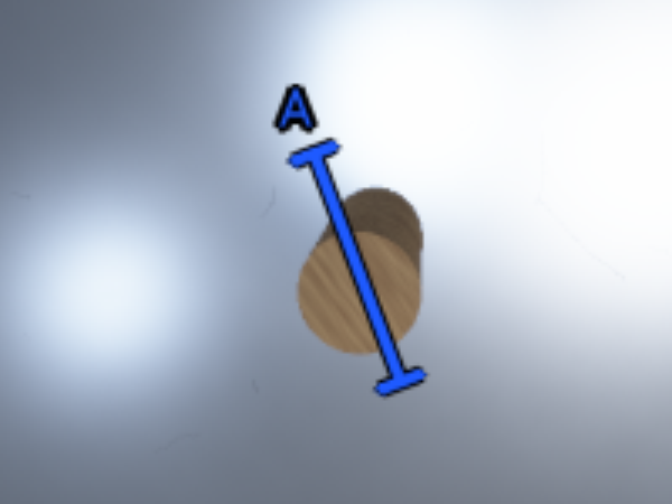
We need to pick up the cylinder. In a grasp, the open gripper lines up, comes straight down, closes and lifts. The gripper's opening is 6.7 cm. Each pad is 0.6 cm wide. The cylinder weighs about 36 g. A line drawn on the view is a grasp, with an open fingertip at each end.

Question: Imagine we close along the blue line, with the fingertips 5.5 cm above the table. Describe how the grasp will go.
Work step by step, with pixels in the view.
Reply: Open fingertips: (314, 153) and (400, 381)
Way in: clear.
The fingers overlap it by 2.6 cm from their tips.
Width at the pads: 3.0 cm
Once gripped, the pads press on it head-on.
Weight: about 36 g
Center of mass: (368, 260), 0.2 cm horizontally from the middle of where it's gripped
The pads can hold that.
Answer: It's held firmly, and lifts cleanly.
